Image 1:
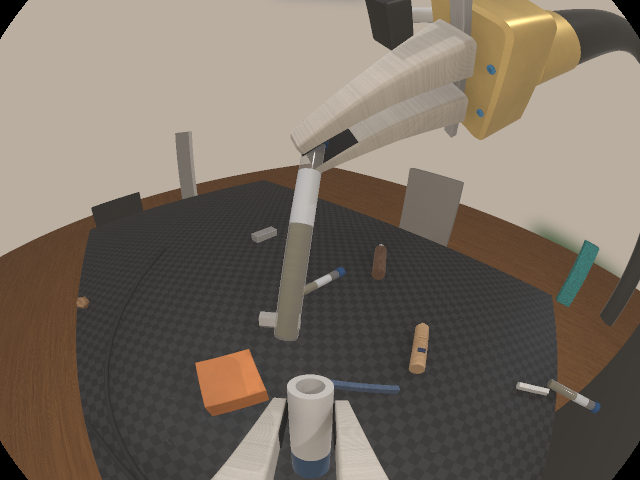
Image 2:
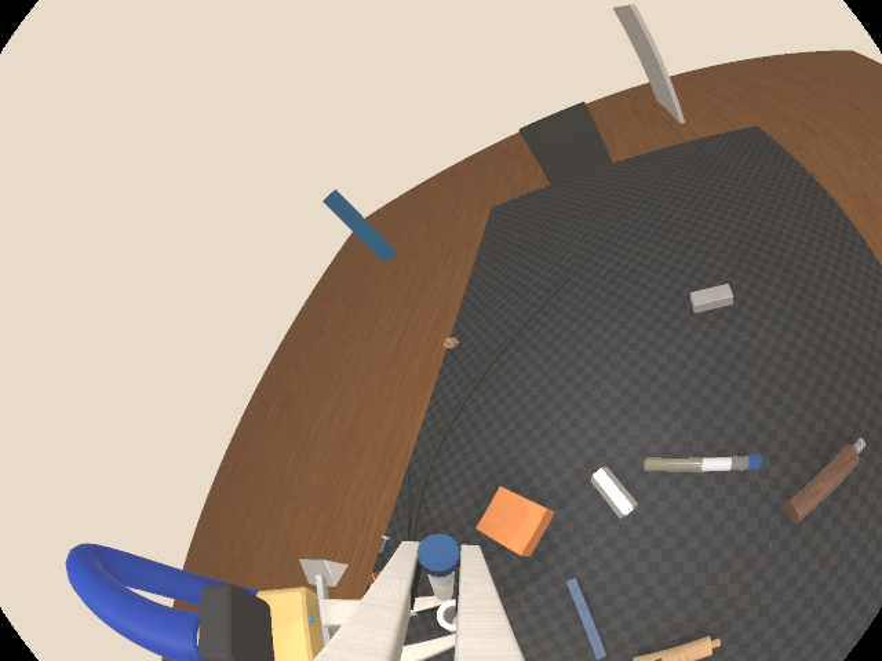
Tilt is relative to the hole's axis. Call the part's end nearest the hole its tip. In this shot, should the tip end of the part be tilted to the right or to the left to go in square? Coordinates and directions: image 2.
It should be tilted to the right.

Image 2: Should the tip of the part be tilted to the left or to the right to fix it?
The tip should be tilted to the right.

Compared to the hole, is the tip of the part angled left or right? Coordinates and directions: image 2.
Left.

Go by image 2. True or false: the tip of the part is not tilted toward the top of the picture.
False

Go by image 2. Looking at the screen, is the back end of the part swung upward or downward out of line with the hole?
downward

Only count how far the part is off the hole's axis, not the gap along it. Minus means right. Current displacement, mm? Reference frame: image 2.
2.6 mm

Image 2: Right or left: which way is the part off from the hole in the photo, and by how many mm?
Left, 2.6 mm

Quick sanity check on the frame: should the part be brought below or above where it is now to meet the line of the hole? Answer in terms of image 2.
Below
